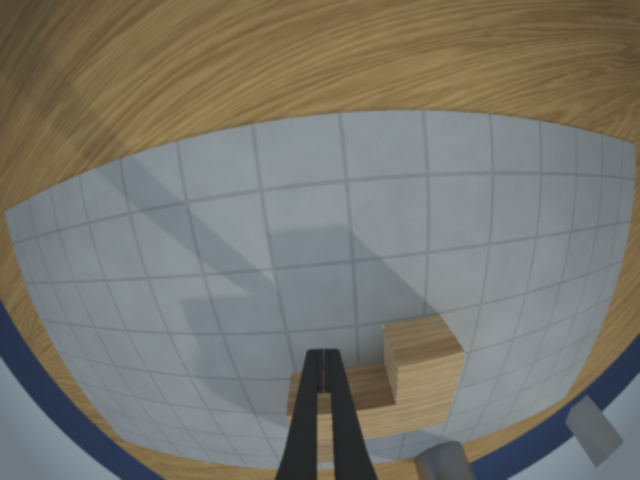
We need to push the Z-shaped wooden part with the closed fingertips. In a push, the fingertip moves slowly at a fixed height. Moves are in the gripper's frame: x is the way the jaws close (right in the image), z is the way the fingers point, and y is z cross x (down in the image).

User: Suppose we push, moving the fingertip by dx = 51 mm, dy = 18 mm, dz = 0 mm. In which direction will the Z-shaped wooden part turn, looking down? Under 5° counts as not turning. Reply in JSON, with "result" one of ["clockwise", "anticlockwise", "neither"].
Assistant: {"result": "clockwise"}
